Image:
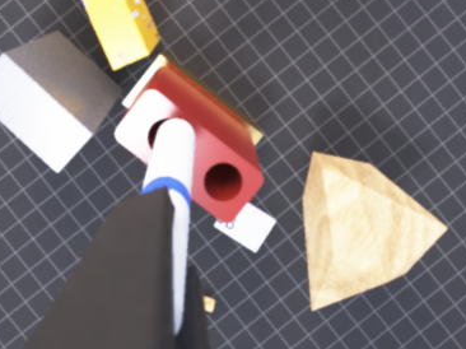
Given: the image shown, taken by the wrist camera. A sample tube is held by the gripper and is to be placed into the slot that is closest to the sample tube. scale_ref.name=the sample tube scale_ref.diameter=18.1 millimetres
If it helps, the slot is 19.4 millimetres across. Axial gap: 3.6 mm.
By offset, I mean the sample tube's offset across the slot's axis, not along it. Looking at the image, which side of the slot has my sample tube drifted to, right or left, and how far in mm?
Right, 4.6 mm

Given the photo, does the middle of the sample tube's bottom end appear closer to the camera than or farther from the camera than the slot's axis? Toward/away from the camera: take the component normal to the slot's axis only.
Closer

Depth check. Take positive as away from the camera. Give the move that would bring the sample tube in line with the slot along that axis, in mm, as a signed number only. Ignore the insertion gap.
+2.9

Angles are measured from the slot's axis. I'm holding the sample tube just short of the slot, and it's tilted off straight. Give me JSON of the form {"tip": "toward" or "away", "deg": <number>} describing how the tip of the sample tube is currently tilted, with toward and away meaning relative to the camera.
{"tip": "toward", "deg": 3}
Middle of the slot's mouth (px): [166, 137]
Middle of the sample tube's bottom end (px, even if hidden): [176, 136]
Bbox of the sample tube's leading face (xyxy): [159, 120, 192, 152]
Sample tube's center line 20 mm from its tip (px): [172, 157]
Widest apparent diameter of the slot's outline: 39 px
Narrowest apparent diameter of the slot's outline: 39 px
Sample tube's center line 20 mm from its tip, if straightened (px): [172, 154]
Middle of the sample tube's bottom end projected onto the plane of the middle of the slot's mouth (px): [176, 133]
